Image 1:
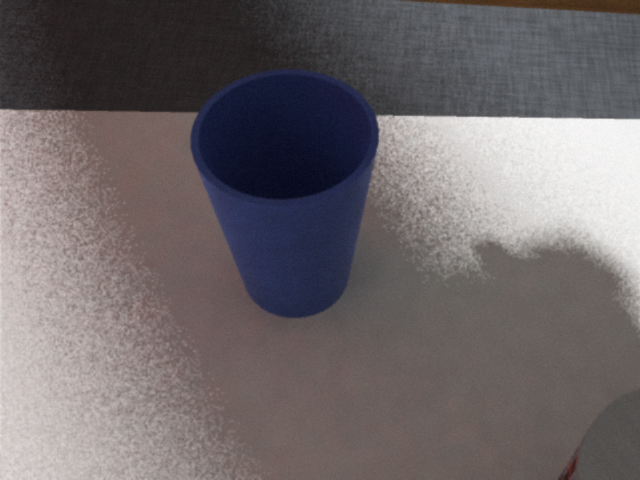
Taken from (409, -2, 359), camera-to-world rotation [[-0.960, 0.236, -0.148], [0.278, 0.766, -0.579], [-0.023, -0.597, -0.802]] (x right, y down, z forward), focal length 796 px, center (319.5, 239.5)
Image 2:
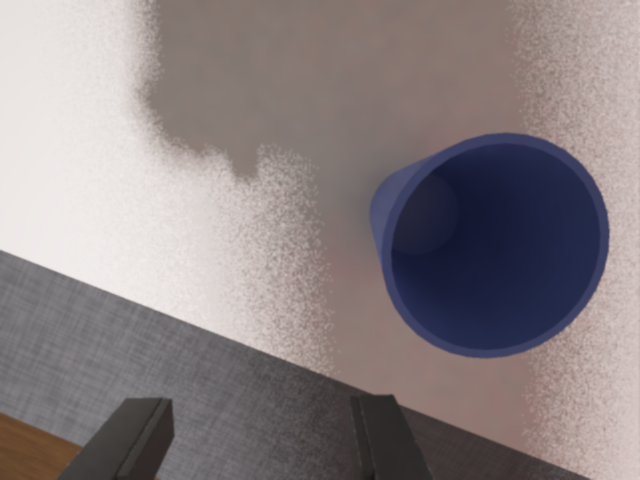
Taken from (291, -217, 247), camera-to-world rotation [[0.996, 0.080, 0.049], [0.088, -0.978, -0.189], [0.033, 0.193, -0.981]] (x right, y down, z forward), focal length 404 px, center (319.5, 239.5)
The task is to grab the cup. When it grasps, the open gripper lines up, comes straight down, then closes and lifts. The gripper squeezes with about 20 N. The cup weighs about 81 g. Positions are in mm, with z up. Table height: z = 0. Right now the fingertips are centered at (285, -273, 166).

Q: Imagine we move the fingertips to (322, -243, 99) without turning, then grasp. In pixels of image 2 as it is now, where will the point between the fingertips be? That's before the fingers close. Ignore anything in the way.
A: (385, 238)

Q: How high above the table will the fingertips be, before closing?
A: 99 mm

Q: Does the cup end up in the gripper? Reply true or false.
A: true

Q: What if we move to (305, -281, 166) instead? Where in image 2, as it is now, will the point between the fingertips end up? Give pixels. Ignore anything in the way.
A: (344, 448)
